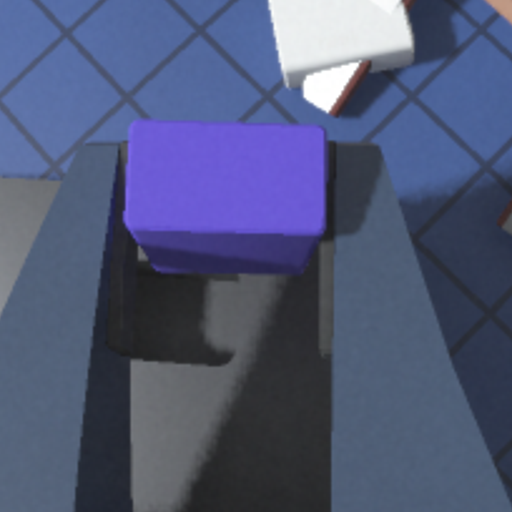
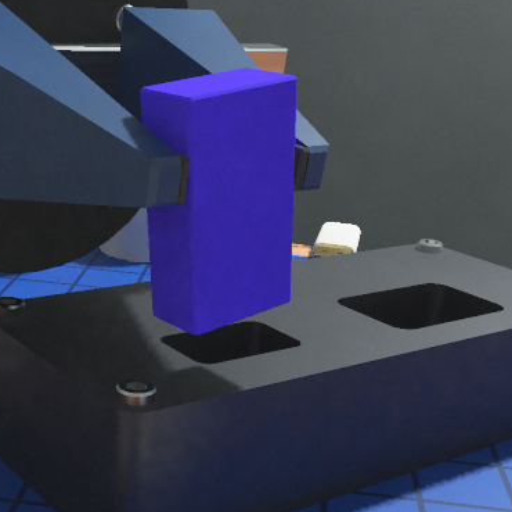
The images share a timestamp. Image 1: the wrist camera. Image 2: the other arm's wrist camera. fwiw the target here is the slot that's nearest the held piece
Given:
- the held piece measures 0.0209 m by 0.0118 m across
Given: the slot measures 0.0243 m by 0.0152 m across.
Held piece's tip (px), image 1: [229, 231]
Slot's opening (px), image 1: [157, 311]
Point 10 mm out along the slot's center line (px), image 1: [142, 304]
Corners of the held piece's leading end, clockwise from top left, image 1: [156, 187], [305, 192], [304, 275], [152, 271]
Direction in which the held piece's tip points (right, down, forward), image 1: [-0.12, 0.23, 0.96]
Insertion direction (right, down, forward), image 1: [0.00, 0.24, 0.97]
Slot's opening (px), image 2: [231, 341]
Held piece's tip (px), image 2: [222, 308]
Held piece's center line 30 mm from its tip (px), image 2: [219, 116]
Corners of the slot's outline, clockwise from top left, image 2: [154, 337], [255, 319], [307, 344], [203, 366]
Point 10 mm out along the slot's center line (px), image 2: [236, 288]
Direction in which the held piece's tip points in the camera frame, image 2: [0.04, 0.84, 0.55]
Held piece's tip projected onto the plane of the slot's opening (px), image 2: [216, 371]
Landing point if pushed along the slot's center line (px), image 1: [240, 244]
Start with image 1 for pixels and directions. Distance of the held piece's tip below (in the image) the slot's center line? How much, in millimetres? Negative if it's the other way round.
-10.1
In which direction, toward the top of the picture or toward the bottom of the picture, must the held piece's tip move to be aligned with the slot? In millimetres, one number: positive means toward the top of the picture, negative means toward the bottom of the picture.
-10.1
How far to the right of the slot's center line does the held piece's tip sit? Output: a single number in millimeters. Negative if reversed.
12.2
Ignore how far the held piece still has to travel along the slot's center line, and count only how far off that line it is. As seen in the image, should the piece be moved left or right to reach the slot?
Left
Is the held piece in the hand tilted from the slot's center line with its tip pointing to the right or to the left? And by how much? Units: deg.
Left, 7 degrees
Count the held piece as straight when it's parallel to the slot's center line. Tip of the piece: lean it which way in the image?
Right
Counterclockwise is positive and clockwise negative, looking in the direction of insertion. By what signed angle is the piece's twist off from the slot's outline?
+3°
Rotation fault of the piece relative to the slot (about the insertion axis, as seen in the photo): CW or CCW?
CCW
